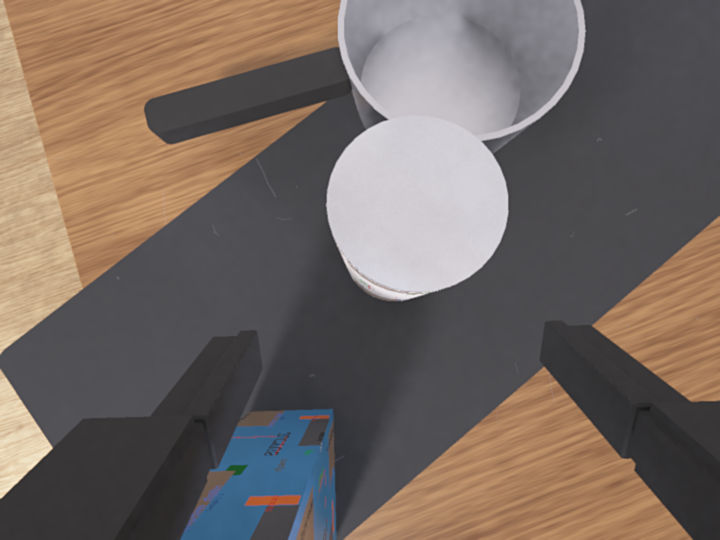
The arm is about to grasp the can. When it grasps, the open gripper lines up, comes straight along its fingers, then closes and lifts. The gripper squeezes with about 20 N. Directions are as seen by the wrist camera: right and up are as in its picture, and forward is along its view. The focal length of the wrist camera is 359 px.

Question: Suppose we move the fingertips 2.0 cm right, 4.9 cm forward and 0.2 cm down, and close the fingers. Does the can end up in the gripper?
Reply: No.

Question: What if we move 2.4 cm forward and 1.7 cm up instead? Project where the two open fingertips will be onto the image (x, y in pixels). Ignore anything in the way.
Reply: (276, 290) and (508, 283)

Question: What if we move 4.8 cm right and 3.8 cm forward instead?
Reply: (399, 329) and (610, 323)

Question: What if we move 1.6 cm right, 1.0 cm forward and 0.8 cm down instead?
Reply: (316, 368) and (574, 360)

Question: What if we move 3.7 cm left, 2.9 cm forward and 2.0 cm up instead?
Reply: (187, 284) and (409, 276)

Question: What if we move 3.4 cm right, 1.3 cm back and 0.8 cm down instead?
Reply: (368, 387) and (687, 378)

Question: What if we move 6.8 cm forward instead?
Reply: (297, 319) and (472, 314)

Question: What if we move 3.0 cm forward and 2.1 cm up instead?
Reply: (281, 280) and (503, 272)
